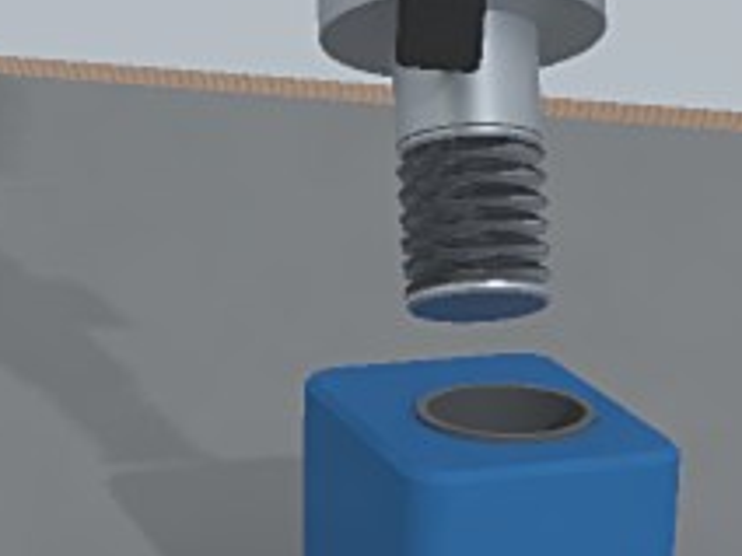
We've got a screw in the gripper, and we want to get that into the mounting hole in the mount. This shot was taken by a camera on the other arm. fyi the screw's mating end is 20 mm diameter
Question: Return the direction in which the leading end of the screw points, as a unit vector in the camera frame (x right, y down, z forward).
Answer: [0.06, 1.00, -0.06]
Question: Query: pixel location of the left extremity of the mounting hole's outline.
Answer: [426, 406]
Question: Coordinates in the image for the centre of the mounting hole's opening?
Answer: [506, 409]
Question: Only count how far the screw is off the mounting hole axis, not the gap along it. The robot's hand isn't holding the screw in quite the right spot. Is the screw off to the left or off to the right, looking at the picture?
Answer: It's off to the left.
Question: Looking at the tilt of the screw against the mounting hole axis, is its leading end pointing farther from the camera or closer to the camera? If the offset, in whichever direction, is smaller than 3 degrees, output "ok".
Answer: Closer
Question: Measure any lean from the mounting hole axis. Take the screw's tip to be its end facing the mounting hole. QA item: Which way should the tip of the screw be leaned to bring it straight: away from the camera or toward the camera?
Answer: The tip should be leaned 27° away from the camera.
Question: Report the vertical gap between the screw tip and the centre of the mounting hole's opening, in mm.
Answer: 14
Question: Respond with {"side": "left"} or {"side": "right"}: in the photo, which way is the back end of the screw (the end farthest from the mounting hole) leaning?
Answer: {"side": "left"}
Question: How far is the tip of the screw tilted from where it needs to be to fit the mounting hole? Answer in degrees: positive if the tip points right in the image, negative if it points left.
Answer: +5°
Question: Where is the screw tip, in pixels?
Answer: [478, 307]
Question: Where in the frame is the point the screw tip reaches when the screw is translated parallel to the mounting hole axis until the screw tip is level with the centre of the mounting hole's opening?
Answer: [475, 411]
